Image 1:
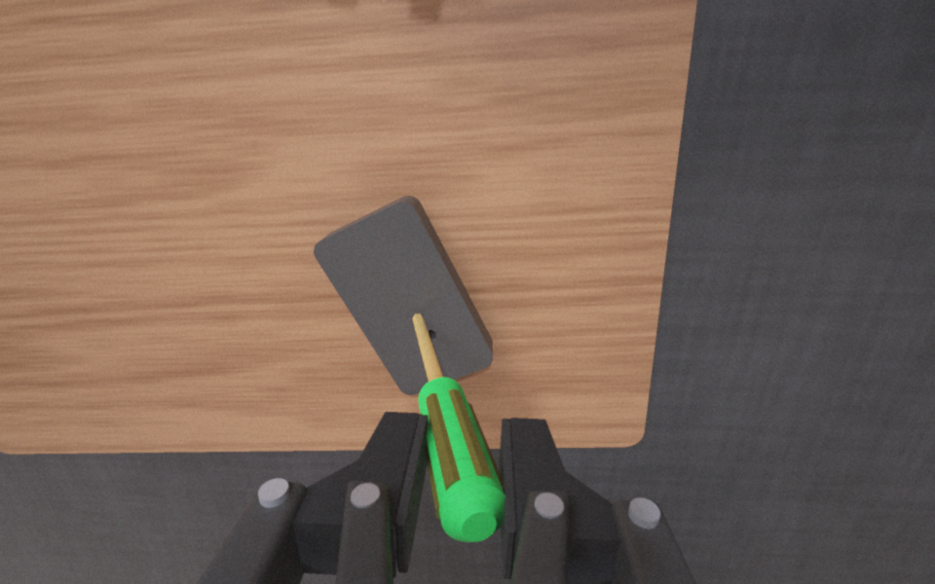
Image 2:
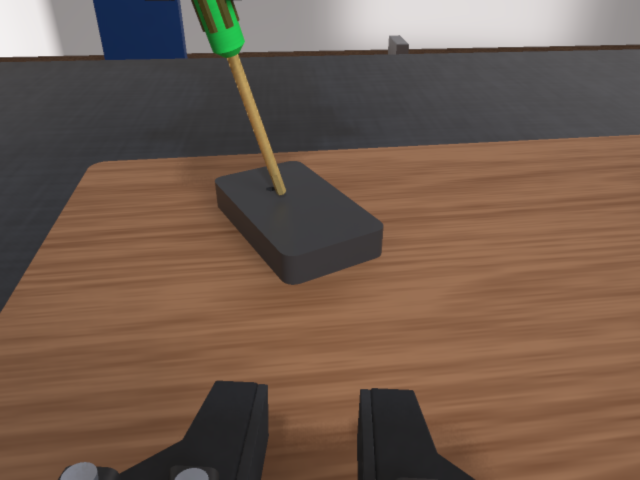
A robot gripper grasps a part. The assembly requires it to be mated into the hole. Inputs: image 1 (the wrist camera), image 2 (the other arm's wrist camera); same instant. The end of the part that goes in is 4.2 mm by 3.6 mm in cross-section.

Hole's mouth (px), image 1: [430, 334]
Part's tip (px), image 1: [417, 318]
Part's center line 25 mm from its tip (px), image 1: [424, 342]
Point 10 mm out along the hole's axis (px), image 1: [427, 347]
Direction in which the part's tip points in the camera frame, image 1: [-0.21, -0.27, 0.94]
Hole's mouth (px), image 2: [271, 188]
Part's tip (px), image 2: [281, 192]
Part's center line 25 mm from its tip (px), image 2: [262, 141]
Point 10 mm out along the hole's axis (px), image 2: [270, 167]
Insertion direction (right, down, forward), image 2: [0.00, 0.86, 0.51]
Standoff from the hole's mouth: 2 mm
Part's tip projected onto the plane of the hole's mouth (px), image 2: [281, 197]
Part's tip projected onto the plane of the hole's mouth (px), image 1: [418, 315]
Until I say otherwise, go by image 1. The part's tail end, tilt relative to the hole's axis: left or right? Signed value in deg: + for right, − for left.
12
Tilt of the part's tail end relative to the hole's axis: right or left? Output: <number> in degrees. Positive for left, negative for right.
-12
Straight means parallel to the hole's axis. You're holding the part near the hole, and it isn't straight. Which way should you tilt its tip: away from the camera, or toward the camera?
toward
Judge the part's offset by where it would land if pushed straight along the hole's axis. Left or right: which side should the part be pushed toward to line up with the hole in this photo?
right
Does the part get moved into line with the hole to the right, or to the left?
right
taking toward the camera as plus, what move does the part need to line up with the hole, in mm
-7 mm
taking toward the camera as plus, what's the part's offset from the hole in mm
+7 mm
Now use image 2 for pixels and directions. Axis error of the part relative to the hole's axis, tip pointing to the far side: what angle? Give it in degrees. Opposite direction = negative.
7
